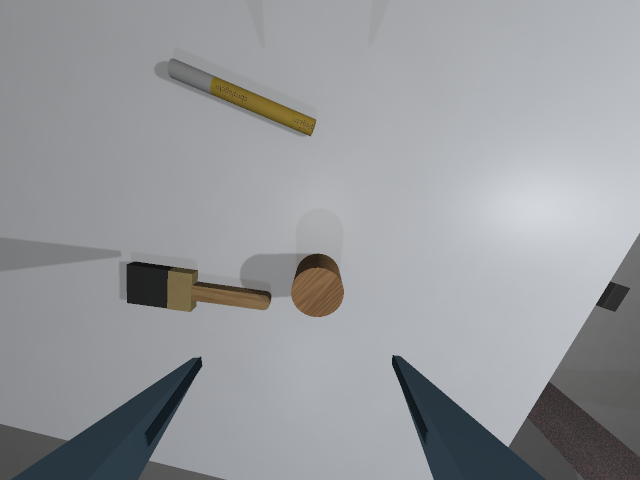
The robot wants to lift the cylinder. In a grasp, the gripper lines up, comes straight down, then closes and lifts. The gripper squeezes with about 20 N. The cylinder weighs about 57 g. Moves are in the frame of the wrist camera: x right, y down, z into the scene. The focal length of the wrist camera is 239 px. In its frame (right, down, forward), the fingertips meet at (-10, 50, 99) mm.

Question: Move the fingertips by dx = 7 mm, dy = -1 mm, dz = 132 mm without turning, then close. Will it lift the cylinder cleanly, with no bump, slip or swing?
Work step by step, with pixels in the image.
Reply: Open fingertips: (277, 290) and (358, 289)
Their height above the table: 42 mm
Way in: clear.
The fingers overlap it by 8 mm from their tips.
Width at the pads: 49 mm
Once gripped, the pads press on it head-on.
Weight: about 57 g
Center of mass: (317, 282), 1 mm horizontally from the middle of where it's gripped
The pads can hold that.
Answer: Yes.
